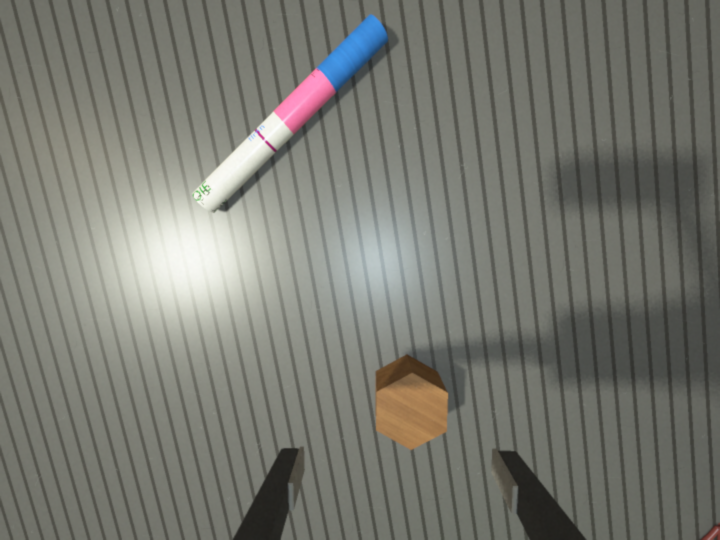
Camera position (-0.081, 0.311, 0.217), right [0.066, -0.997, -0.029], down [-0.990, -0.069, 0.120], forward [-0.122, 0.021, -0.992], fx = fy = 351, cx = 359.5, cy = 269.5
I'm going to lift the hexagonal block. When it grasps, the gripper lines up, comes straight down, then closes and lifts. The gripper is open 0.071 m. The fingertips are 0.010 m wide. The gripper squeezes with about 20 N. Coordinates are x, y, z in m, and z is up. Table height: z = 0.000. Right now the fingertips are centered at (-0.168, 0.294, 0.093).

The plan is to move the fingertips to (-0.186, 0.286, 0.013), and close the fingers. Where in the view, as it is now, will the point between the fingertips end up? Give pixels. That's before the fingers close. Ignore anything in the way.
(397, 401)

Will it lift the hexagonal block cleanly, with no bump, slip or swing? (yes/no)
yes
